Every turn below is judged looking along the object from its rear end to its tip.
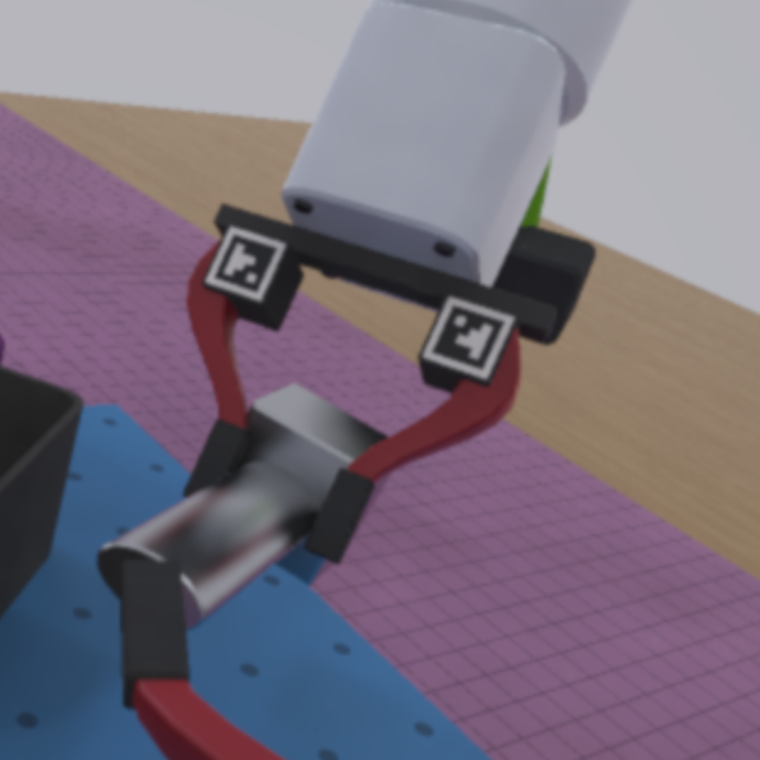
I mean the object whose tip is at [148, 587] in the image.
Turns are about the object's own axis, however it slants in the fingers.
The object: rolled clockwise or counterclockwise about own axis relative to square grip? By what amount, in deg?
counterclockwise, 8.9°
